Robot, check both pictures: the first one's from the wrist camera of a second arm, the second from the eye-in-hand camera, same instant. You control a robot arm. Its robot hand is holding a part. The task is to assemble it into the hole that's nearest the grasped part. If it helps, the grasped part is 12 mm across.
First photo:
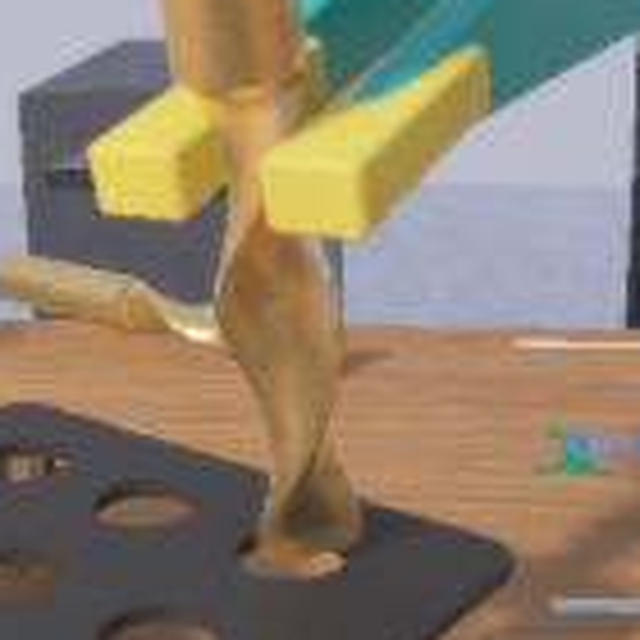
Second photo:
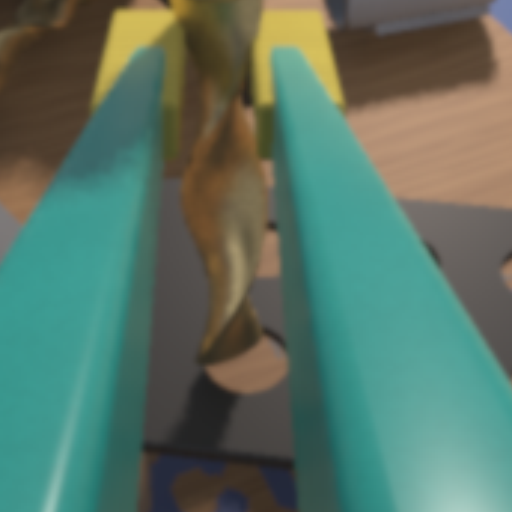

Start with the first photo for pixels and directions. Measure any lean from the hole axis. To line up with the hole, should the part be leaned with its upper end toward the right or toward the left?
Its upper end should be leaned toward the right.
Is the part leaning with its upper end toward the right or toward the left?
Its upper end is leaning toward the left.
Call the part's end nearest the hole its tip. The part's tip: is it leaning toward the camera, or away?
away
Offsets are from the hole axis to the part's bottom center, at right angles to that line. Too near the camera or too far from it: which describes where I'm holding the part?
Too near the camera.
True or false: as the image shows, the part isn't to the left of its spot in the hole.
True
